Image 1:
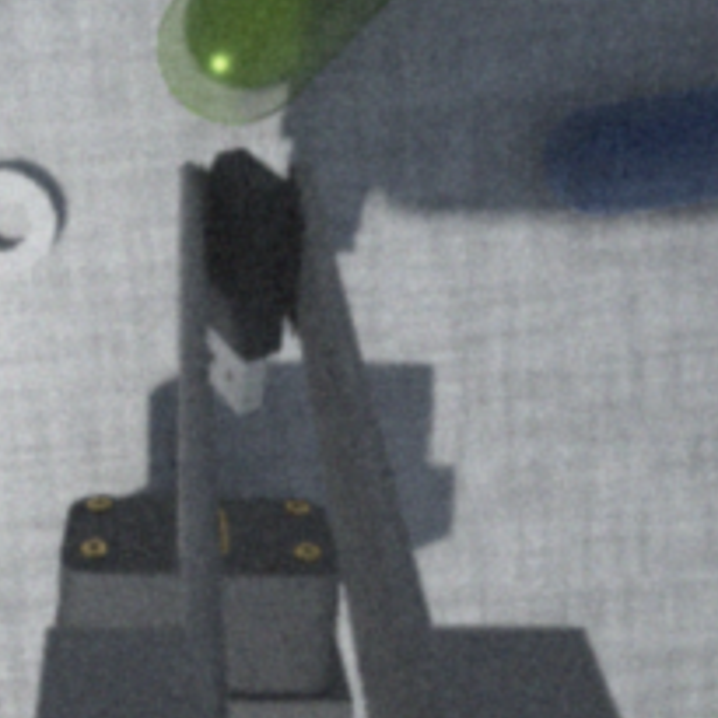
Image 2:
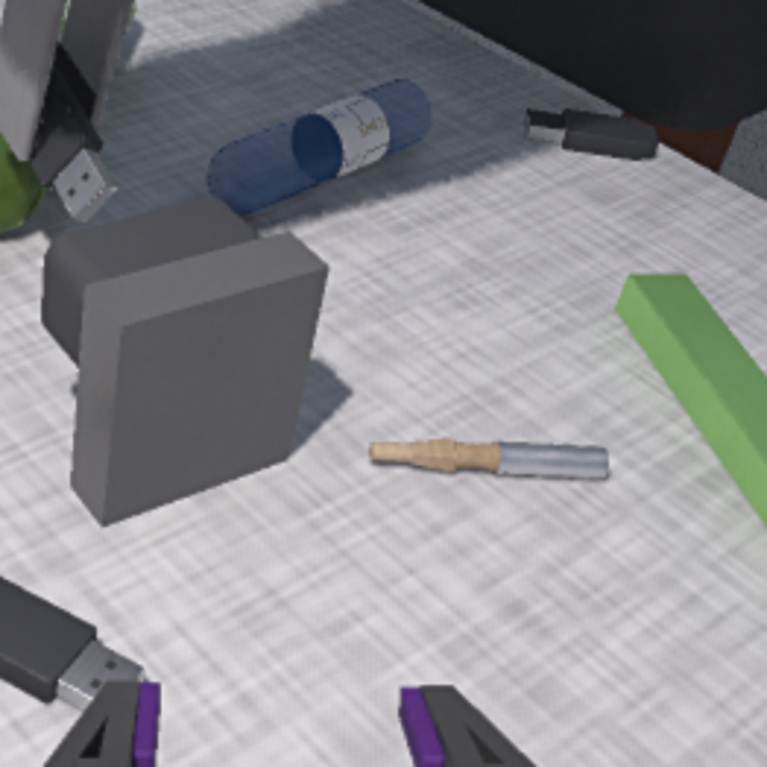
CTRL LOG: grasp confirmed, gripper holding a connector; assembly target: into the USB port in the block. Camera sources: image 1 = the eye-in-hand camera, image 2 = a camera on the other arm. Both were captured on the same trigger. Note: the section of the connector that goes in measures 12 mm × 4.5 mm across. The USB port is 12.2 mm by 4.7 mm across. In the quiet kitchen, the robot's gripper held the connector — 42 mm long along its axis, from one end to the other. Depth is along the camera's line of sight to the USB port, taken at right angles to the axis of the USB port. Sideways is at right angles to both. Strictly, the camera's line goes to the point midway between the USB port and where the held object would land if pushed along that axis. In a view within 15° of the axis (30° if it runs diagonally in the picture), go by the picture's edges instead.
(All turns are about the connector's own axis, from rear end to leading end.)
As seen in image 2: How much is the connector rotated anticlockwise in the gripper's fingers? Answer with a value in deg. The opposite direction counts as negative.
-29
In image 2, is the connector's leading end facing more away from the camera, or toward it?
Toward
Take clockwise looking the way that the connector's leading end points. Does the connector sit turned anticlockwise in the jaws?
Yes
